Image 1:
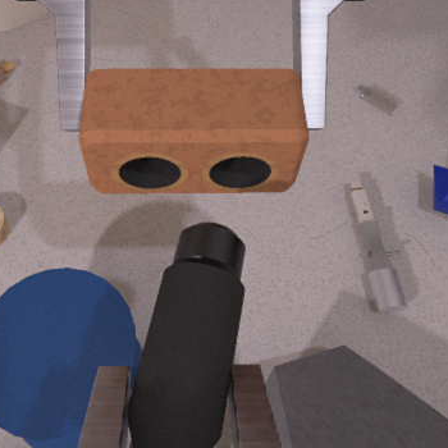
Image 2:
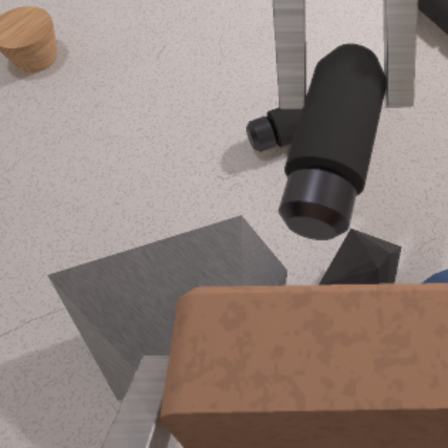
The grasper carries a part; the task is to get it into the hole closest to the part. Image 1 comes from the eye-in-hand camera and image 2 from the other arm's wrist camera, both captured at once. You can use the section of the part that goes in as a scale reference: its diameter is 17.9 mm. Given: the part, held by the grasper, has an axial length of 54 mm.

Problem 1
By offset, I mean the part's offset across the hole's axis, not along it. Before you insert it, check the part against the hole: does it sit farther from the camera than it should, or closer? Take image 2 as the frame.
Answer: Closer
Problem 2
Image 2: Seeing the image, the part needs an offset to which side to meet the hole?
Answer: The left
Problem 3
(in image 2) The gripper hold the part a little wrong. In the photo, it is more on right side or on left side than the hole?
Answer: Right side
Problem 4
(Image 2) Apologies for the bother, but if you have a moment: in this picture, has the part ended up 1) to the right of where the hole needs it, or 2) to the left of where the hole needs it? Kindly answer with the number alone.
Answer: 1
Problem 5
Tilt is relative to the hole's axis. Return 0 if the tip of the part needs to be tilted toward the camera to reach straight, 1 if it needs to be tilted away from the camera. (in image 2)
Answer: 0
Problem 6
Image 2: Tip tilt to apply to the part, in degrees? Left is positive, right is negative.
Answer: -13°
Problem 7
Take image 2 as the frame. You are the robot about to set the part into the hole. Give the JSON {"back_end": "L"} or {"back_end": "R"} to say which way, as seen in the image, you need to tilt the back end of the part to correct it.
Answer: {"back_end": "L"}
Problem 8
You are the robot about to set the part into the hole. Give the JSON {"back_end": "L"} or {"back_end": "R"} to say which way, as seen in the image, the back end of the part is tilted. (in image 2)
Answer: {"back_end": "R"}
